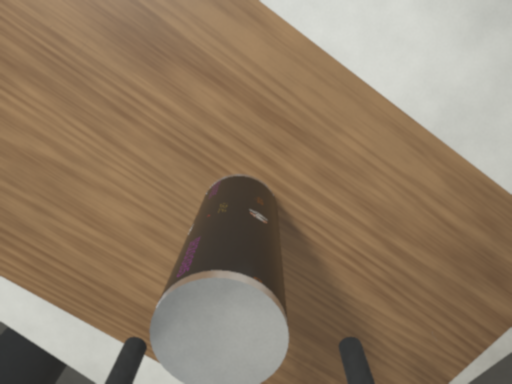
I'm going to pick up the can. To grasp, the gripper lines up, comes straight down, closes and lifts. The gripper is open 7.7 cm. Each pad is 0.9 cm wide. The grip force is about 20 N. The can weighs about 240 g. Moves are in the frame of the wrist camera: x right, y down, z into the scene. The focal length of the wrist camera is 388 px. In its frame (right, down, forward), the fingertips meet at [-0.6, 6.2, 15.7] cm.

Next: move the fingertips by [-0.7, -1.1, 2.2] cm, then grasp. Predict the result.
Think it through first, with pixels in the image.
Open fingertips: [146, 300] and [313, 300]
Their height above the table: 10.3 cm
Way in: clear.
The fingers overlap it by 3.1 cm from their tips.
Width at the pads: 5.1 cm
Once gripped, the pads press on it about 10° from head-on.
Weight: about 240 g
Center of mass: [232, 254], 0.5 cm horizontally from the middle of where it's gripped
The pads can hold that.
Answer: It's held firmly, and lifts cleanly.
